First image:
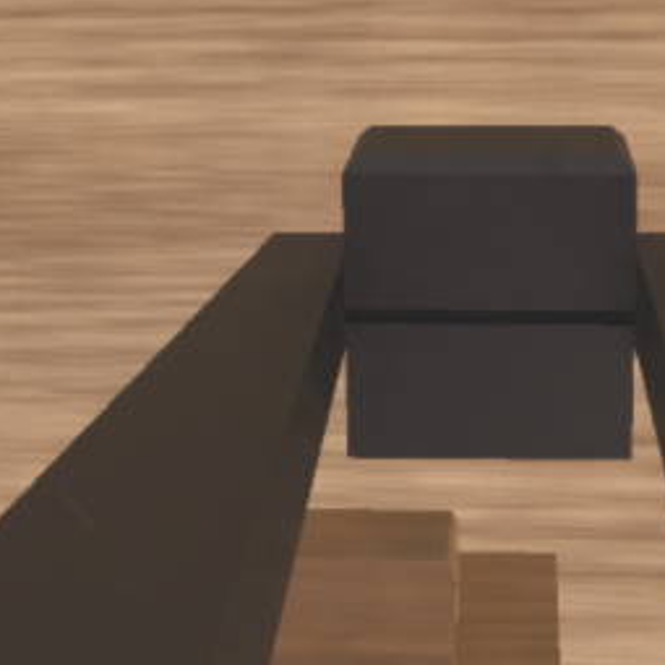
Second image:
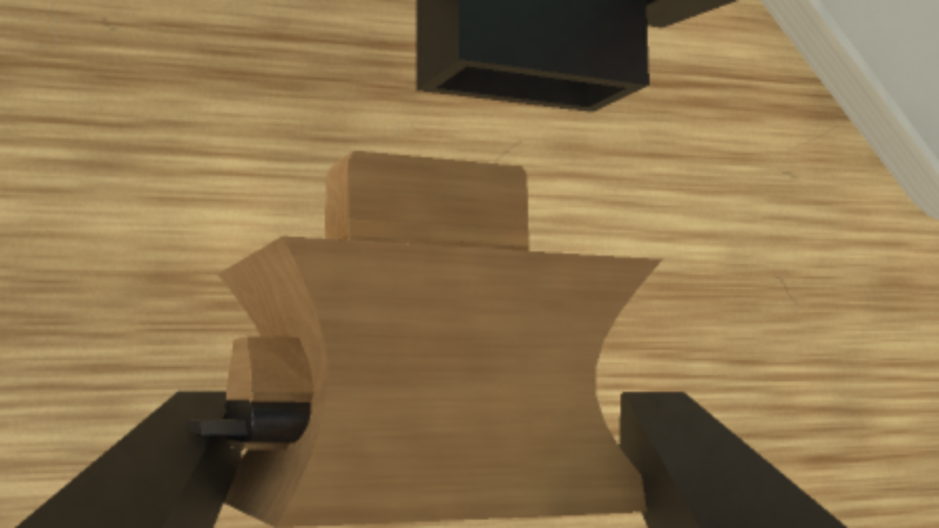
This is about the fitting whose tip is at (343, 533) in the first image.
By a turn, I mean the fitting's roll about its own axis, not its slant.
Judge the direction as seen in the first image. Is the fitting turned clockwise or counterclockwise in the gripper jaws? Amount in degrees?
Counterclockwise, 23 degrees
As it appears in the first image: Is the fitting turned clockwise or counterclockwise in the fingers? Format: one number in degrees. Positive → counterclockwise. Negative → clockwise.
+23
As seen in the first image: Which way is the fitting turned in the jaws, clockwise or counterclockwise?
Counterclockwise
